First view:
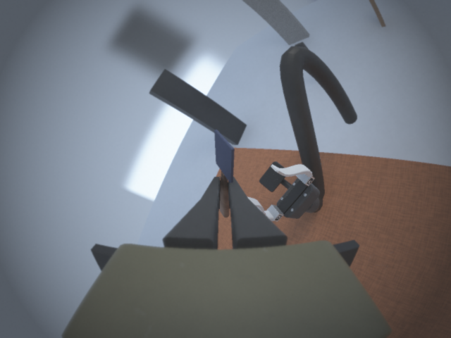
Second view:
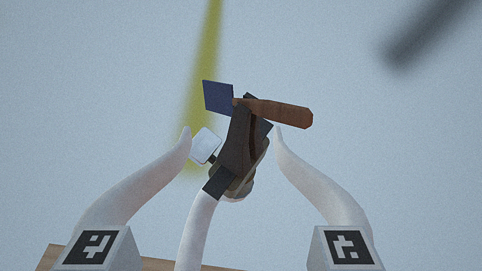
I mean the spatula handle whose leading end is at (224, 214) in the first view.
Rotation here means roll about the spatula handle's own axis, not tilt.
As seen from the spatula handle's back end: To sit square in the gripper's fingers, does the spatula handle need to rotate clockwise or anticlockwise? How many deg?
27 degrees clockwise
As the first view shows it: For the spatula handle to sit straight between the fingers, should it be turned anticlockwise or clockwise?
Clockwise
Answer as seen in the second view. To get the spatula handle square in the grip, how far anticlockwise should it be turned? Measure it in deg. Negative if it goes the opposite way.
27
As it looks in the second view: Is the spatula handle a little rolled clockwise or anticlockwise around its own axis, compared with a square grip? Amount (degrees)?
27 degrees clockwise
